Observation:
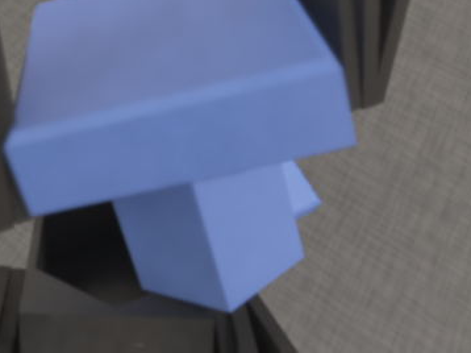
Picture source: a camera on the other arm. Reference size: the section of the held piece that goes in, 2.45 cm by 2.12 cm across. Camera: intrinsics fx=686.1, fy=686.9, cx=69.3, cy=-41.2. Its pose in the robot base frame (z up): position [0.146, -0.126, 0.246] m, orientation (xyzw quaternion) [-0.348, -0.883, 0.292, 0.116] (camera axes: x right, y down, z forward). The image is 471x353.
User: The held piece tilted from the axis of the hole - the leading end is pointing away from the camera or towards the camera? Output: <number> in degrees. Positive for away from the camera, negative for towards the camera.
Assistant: +4

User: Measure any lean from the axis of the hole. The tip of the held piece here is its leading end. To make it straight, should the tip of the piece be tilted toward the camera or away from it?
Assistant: The tip should be tilted 4° toward the camera.

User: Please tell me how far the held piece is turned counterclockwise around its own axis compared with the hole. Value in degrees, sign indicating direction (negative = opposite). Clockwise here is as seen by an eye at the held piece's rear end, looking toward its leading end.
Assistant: +1

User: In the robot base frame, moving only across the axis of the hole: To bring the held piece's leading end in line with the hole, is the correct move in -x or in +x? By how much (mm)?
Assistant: +x, 7.5 mm

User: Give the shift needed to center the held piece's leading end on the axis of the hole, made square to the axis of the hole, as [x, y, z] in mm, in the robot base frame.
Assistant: [7.5, -11.5, -2.7]

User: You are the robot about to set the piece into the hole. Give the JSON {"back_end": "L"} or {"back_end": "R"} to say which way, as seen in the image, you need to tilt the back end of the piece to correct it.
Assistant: {"back_end": "R"}

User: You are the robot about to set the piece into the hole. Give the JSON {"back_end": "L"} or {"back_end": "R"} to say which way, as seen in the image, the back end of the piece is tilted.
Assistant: {"back_end": "L"}

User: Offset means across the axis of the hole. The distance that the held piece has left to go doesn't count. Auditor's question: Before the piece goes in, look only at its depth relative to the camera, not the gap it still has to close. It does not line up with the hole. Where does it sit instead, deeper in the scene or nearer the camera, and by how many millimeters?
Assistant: Nearer the camera, 2.2 mm

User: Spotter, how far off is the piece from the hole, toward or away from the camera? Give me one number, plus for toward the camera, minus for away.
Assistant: +2.2 mm

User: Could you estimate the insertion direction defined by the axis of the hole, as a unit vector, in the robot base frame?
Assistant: [0.38, 0.43, -0.82]
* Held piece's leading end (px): [214, 238]
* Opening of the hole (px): [115, 238]
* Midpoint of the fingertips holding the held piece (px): [173, 138]
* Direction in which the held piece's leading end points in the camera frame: [0.29, 0.90, 0.32]
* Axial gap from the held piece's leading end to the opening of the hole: 3.3 mm
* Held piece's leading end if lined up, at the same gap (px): [115, 219]
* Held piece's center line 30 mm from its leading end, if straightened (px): [226, 40]
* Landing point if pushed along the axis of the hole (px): [213, 257]
